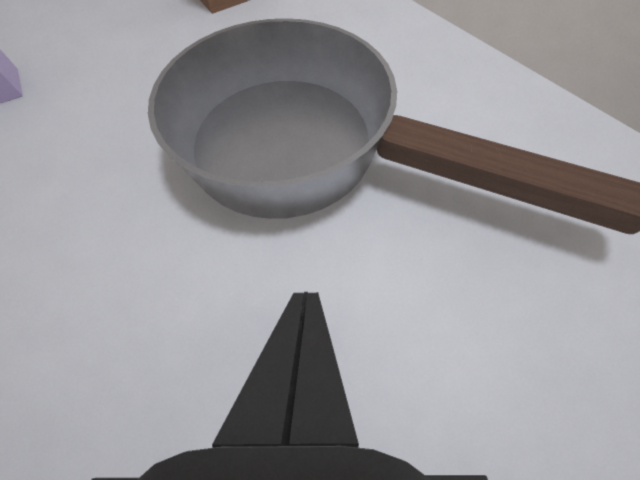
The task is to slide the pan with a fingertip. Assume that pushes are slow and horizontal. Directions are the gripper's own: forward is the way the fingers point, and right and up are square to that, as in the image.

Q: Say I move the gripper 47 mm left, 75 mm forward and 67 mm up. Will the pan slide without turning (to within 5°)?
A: No

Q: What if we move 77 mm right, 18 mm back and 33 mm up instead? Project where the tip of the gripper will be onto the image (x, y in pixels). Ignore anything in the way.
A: [480, 256]

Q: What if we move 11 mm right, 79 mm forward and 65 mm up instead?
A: [324, 158]
